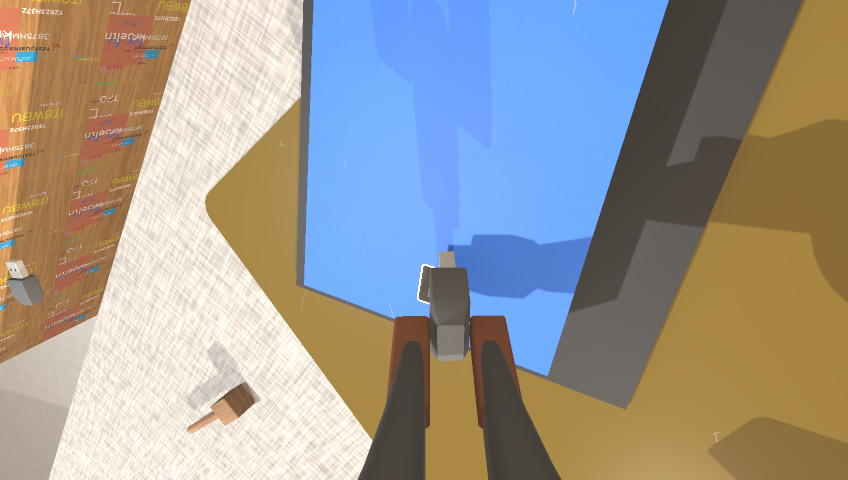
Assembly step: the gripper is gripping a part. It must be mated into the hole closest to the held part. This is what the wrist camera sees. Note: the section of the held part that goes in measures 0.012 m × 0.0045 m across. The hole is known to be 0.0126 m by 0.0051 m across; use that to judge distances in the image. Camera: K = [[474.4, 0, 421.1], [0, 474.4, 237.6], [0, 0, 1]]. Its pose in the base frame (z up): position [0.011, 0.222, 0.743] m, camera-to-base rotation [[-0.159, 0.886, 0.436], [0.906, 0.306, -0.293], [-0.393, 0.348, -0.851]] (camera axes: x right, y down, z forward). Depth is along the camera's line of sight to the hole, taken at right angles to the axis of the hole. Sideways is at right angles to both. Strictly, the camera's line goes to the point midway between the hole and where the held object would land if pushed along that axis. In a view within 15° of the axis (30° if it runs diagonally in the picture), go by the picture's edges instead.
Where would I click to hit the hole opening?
(428,284)
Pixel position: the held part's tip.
(446,268)
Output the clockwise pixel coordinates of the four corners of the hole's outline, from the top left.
(423,264), (438,269), (432,304), (418,299)
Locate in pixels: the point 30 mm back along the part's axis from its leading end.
(450,338)
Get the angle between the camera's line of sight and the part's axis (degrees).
35 degrees
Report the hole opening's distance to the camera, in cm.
14.9 cm
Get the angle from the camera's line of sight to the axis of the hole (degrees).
35 degrees
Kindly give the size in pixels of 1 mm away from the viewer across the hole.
2.6
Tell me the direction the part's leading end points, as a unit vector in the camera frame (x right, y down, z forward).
[0.02, -0.51, 0.86]
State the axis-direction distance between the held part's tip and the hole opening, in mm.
1.7 mm
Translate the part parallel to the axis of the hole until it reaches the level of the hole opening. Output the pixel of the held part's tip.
(448,265)
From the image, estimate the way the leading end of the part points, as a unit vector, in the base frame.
[-0.08, -0.39, -0.92]
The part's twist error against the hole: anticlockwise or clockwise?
The twist error is anticlockwise.
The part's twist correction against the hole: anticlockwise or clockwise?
The twist correction is clockwise.
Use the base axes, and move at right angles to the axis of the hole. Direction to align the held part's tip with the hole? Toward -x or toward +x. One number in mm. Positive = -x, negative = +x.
-8.8
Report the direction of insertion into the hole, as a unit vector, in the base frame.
[0.00, 0.00, -1.00]
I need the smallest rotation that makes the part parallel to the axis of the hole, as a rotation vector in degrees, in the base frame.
[23, -5, 0]
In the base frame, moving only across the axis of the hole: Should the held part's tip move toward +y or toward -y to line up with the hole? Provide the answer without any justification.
-y
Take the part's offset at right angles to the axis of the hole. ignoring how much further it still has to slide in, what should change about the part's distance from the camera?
make it farther
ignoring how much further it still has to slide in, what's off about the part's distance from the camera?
it's too close
